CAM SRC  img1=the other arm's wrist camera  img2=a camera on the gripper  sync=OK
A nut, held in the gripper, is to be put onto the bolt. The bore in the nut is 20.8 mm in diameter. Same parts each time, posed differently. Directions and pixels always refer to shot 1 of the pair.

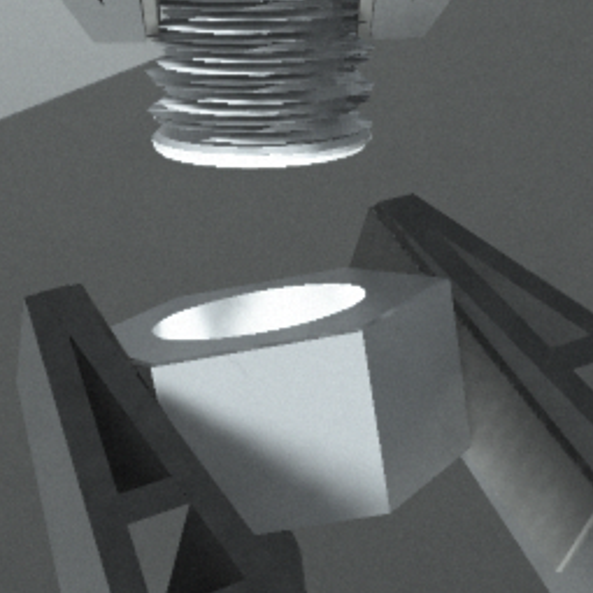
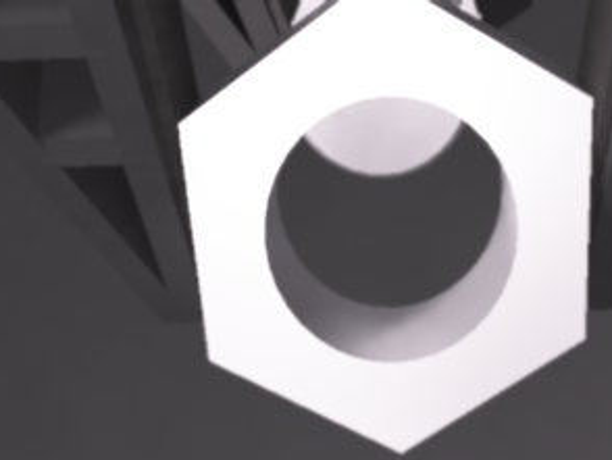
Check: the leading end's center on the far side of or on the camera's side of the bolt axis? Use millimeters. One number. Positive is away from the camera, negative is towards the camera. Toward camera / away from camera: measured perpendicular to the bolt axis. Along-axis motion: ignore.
5

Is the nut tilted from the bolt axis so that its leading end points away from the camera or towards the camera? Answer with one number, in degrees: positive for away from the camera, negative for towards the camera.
6.1

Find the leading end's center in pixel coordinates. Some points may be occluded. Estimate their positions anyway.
(258, 310)

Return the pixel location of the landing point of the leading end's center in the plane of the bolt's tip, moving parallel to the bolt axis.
(255, 135)

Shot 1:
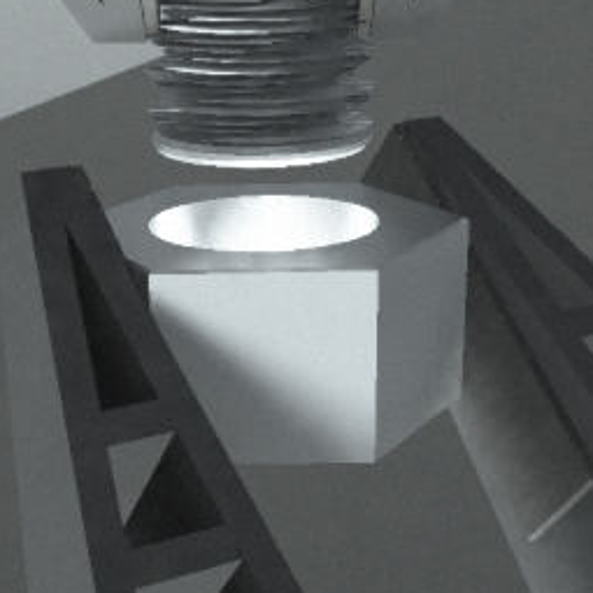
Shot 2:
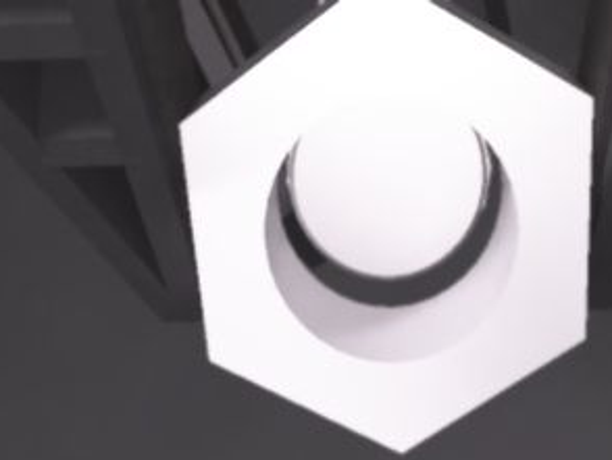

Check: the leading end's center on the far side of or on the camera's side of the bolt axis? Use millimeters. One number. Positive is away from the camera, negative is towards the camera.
0

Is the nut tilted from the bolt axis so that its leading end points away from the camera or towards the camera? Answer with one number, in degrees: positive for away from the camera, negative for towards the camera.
-0.1

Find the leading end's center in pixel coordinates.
(263, 221)

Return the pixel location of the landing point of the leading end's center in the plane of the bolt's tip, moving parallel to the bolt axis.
(262, 145)

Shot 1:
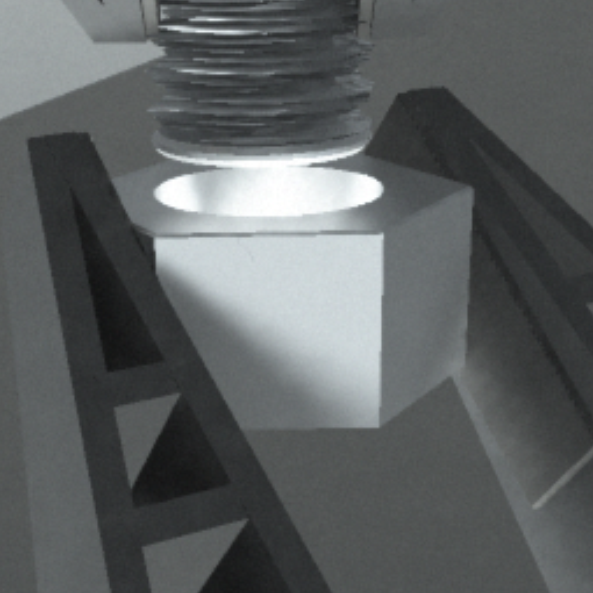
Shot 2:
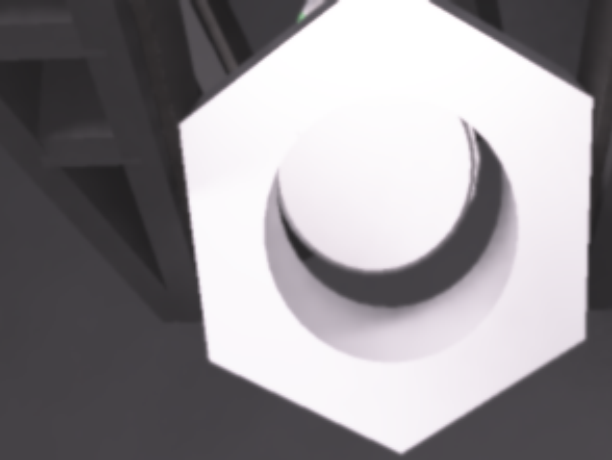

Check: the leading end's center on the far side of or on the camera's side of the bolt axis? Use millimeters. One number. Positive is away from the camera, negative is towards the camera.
2

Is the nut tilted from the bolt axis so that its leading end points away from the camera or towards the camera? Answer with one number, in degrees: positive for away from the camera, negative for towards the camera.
0.0

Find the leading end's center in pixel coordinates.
(268, 189)

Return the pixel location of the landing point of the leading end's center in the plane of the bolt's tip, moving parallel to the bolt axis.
(268, 141)
